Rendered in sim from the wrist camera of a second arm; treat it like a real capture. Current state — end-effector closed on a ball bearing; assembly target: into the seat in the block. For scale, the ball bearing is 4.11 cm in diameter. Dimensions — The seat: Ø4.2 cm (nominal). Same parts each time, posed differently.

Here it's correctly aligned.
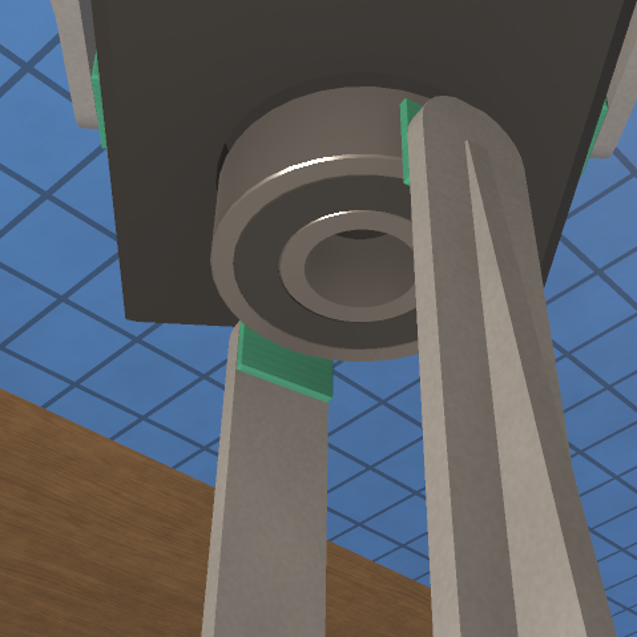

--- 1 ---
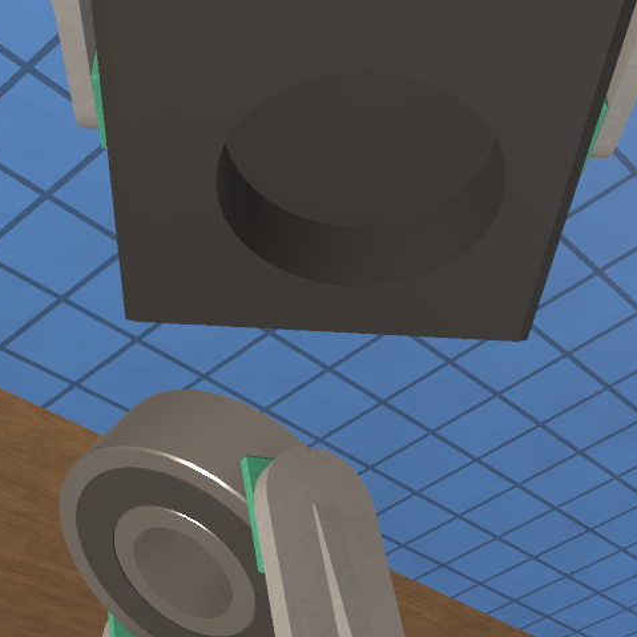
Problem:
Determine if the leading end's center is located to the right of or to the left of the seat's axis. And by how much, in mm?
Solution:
16.4 mm left

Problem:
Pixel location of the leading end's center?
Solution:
(234, 510)

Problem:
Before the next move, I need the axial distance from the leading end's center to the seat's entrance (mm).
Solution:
37.5
